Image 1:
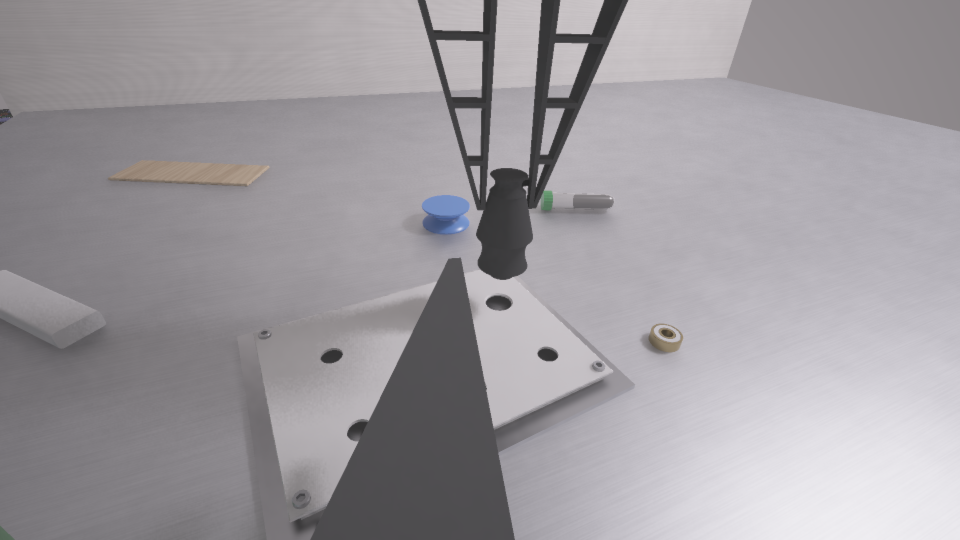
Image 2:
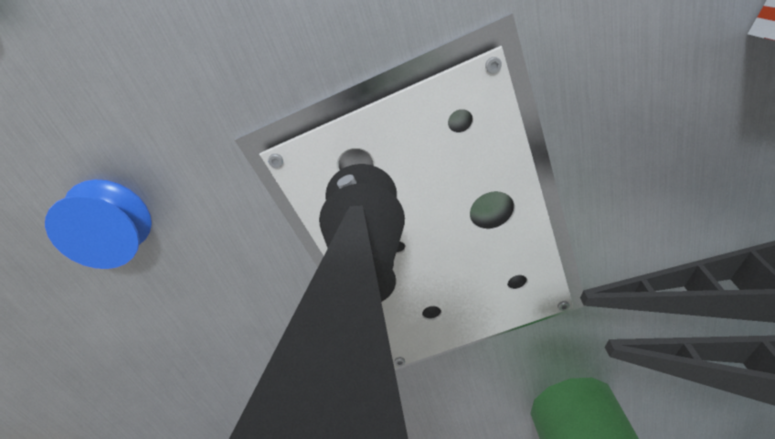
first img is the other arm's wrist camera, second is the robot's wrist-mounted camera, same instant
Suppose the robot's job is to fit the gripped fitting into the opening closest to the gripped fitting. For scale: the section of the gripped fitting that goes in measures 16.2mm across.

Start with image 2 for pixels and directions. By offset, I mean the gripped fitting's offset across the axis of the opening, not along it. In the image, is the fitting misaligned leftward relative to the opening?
No
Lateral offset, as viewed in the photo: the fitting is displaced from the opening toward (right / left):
Right
